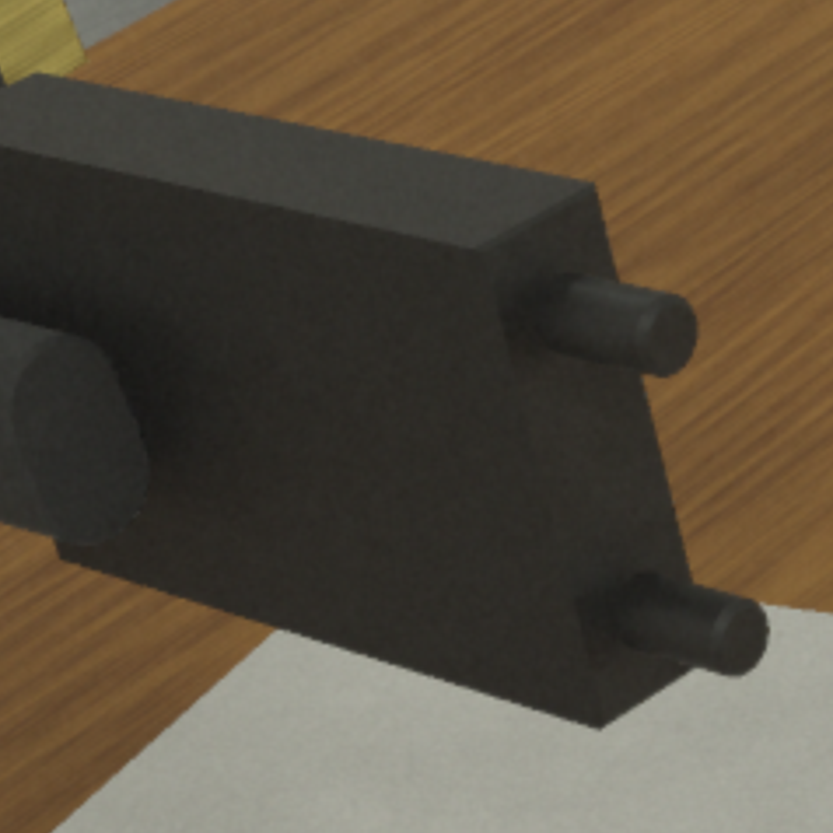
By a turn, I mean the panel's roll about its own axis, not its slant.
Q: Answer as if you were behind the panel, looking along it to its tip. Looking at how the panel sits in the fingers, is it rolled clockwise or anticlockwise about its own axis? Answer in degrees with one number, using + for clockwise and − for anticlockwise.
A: -5
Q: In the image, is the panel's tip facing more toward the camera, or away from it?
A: toward
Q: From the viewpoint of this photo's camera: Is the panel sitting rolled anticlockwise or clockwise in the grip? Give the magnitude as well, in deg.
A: clockwise, 5°
